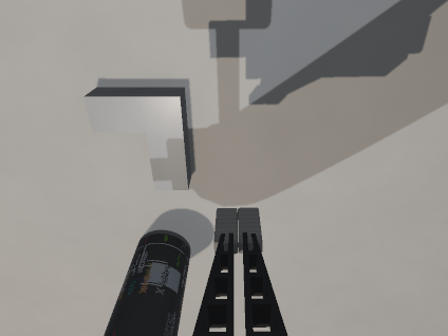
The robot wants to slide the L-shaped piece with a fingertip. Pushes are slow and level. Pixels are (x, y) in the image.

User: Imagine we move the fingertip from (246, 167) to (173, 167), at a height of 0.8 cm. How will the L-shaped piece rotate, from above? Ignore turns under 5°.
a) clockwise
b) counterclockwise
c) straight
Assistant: a
